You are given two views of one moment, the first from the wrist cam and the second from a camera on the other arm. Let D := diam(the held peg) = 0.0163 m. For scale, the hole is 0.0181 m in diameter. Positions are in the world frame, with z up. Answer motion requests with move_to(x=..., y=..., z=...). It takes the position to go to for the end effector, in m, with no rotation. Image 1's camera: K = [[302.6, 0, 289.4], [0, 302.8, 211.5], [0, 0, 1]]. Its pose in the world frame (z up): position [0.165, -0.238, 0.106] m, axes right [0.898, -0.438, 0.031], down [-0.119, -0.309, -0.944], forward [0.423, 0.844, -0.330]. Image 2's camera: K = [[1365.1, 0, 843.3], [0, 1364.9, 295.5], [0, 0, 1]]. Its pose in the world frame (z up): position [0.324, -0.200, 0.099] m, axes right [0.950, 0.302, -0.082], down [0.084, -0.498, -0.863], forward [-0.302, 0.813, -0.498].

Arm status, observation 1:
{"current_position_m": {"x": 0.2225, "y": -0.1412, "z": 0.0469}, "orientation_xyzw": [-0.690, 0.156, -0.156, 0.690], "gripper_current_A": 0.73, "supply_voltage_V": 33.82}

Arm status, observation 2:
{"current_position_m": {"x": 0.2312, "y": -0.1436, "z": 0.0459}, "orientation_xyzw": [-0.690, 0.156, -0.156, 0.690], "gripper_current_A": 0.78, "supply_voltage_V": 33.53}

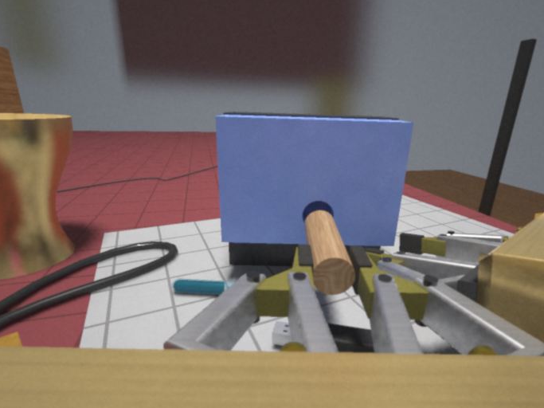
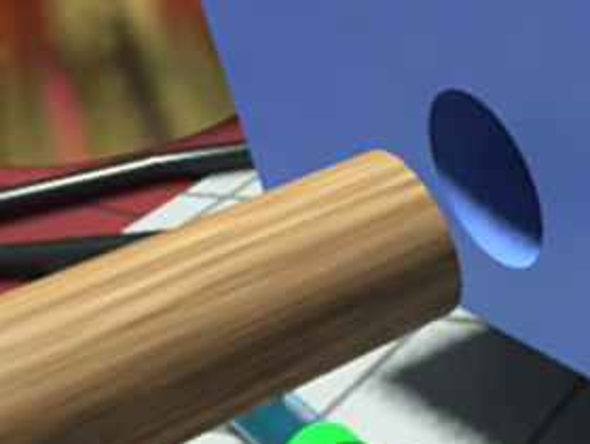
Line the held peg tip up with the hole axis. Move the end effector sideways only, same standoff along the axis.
move_to(x=0.2310, y=-0.1435, z=0.0478)
